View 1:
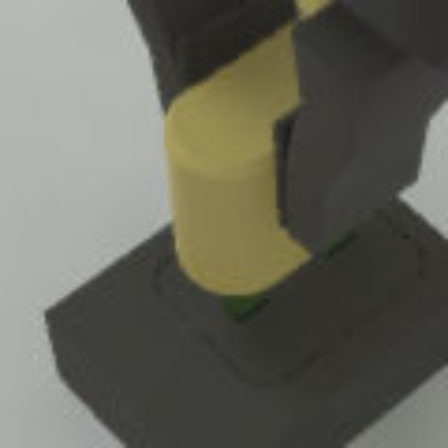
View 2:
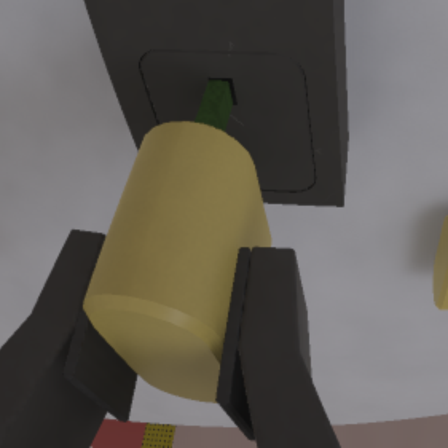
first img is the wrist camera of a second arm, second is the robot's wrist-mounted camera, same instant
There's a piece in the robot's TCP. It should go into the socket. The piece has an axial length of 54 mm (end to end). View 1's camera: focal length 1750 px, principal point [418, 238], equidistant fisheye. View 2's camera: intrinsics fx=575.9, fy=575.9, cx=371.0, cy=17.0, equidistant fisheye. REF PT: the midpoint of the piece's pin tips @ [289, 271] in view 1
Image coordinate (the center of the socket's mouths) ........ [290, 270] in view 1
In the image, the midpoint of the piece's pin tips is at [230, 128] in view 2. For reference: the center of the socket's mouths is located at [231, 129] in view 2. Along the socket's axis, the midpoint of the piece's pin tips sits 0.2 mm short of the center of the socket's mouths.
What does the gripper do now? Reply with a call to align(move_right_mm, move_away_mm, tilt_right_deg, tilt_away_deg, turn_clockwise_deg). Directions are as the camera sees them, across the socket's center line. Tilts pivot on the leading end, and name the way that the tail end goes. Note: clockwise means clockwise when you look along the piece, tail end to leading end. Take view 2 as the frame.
align(0.3, 0.3, 0, 0, 0)
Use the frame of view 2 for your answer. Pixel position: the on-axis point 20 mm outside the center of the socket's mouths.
[211, 203]
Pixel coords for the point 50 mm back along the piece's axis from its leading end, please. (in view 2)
[176, 345]
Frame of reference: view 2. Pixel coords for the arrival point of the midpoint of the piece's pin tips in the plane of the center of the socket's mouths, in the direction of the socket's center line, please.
[230, 127]
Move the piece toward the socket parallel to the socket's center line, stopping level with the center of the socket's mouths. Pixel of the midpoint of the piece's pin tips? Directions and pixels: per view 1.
[289, 272]
